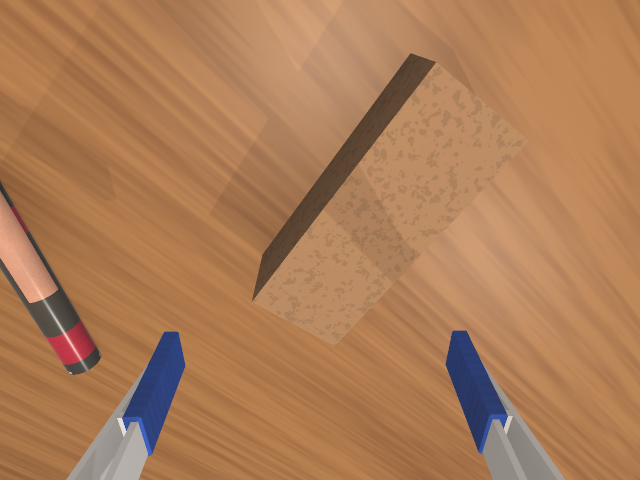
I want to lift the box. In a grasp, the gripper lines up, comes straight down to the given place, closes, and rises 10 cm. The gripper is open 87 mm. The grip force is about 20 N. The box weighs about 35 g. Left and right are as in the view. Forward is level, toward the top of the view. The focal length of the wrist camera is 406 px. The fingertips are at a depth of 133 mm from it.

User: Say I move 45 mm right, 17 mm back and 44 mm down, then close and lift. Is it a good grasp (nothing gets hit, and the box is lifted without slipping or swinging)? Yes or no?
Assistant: No
